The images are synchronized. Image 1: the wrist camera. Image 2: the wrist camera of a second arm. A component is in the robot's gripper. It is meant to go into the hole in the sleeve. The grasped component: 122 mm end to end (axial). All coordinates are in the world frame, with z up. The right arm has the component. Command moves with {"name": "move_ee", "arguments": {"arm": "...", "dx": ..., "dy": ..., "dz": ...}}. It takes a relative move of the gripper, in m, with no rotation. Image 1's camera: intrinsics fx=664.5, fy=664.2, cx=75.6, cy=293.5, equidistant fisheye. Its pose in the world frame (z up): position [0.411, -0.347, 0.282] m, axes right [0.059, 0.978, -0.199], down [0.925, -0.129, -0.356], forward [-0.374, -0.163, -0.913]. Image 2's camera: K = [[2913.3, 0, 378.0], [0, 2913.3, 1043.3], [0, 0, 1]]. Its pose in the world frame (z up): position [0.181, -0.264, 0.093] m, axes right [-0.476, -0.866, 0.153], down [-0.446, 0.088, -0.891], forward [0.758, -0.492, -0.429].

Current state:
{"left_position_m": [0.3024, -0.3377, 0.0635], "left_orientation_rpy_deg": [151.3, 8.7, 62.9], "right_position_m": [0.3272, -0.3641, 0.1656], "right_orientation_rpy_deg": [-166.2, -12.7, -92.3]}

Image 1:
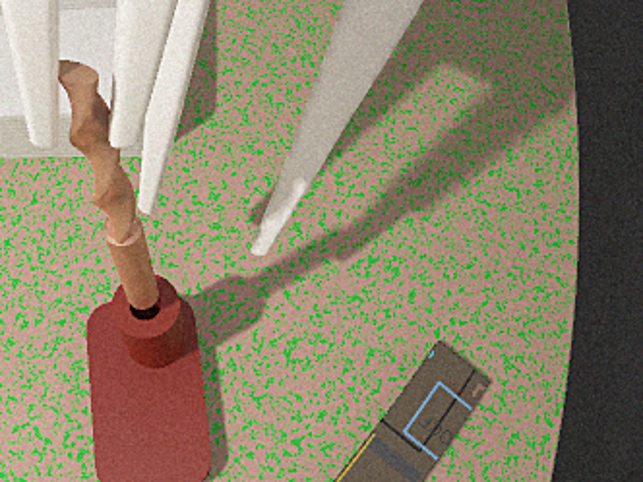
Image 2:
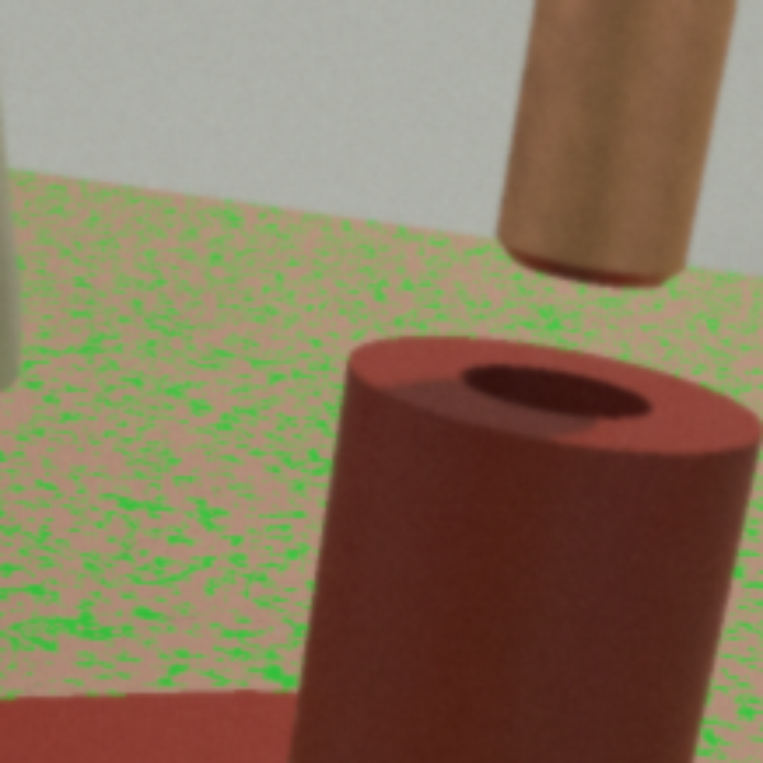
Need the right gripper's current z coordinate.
0.1656
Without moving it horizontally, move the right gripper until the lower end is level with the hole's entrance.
{"name": "move_ee", "arguments": {"arm": "right", "dx": 0.0000, "dy": 0.0000, "dz": -0.0075}}
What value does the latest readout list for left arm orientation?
[151.3, 8.7, 62.9]
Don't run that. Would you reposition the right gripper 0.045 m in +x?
{"name": "move_ee", "arguments": {"arm": "right", "dx": 0.0450, "dy": 0.0000, "dz": 0.0000}}
